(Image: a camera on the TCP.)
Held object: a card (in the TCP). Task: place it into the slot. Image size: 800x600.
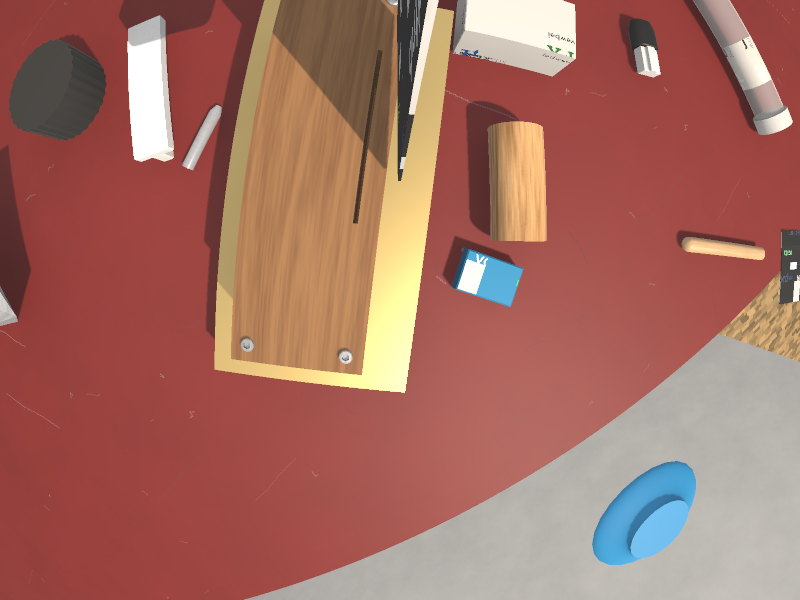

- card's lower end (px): (398, 91)
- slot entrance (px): (367, 132)
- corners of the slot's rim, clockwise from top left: (377, 52), (382, 52), (358, 220), (353, 220)
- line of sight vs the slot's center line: 14.4°
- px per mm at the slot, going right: 3.4
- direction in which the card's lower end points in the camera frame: [-0.04, -0.09, 1.00]

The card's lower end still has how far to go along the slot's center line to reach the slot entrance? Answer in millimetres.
Can't tell exactly when looking along the axis: probably 0 to 12 mm. A look from the side would settle it.
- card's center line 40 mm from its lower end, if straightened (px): (416, 25)
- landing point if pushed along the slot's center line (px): (397, 96)

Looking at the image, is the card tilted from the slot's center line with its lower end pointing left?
no

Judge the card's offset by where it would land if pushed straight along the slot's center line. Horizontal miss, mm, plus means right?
7.1 mm

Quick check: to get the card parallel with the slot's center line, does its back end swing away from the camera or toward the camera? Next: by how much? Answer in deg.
toward, 3.9°

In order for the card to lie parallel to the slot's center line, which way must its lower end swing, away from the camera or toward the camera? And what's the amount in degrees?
away, 3.9°

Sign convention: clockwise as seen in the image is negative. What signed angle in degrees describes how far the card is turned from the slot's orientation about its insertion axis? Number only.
7.3

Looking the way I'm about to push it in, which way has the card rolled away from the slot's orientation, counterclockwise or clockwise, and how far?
Counterclockwise, 7.3°.

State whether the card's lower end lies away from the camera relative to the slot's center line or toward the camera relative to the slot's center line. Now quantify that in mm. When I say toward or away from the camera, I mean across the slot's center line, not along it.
away, 12.4 mm

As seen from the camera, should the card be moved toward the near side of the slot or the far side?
near
